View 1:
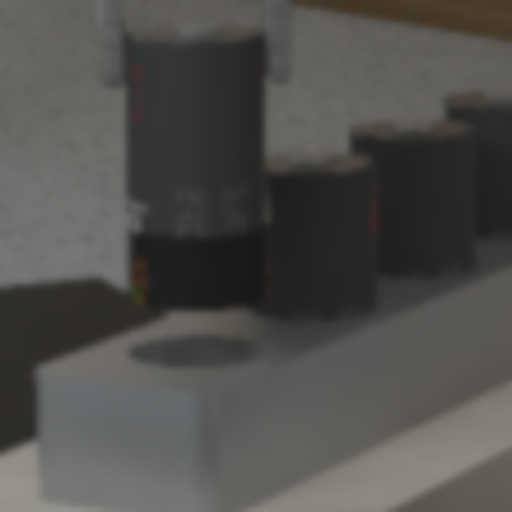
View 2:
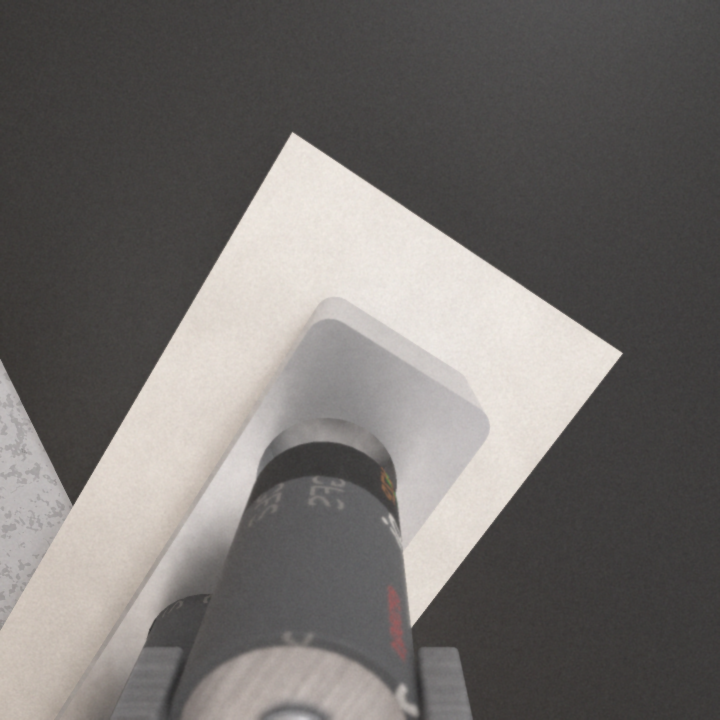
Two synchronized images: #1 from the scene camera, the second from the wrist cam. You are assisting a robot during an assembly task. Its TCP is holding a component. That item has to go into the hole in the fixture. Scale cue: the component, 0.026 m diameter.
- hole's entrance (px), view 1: (198, 351)
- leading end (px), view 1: (197, 298)
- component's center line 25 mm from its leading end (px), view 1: (196, 166)
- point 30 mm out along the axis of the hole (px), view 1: (195, 194)
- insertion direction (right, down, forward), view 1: [0.03, 0.98, 0.18]
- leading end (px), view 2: (323, 509)
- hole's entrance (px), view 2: (326, 484)
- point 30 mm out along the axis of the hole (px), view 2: (316, 574)
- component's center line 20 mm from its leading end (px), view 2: (315, 575)
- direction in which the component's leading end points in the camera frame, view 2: [0.01, -0.25, 0.97]
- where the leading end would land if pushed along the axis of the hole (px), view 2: (326, 484)
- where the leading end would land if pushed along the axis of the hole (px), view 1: (198, 351)
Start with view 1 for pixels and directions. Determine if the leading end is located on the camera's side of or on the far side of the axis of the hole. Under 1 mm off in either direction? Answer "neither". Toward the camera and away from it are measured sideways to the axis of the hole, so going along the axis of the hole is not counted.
neither
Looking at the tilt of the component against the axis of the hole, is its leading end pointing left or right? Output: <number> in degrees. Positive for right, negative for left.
0
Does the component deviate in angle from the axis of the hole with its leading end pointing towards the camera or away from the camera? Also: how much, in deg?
0 degrees
